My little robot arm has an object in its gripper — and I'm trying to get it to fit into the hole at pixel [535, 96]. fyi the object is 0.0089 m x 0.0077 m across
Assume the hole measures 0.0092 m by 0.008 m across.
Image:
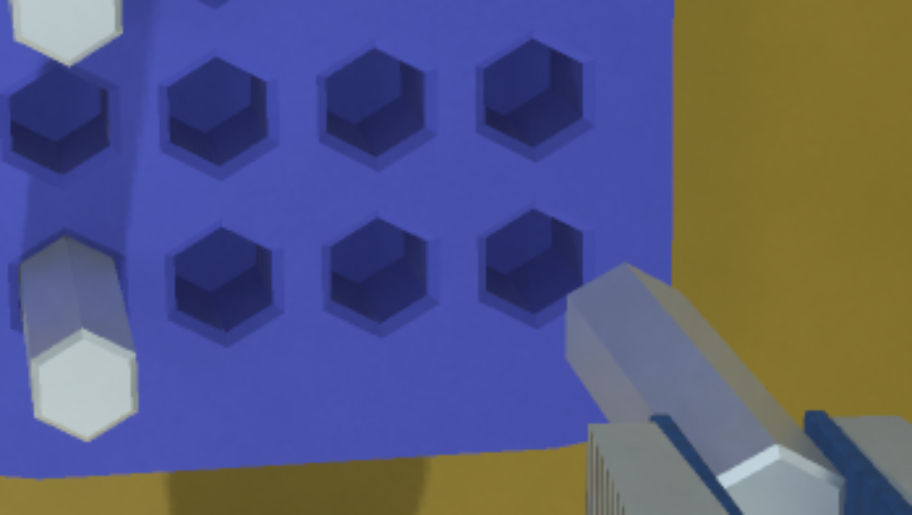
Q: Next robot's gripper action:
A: Shift the object 2 mm to the right and 7 mm toward the top of the picture. Then push it straight in.
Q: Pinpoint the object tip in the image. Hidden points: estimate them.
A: [620, 321]
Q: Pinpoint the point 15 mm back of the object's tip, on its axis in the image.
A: [688, 409]
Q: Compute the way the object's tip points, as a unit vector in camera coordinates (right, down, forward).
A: [-0.01, -0.20, 0.98]
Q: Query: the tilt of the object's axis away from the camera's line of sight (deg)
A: 26
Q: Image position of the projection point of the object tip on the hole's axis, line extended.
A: [658, 220]
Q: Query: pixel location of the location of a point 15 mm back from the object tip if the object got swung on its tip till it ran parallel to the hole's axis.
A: [692, 408]
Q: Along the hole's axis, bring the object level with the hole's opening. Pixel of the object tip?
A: [505, 181]
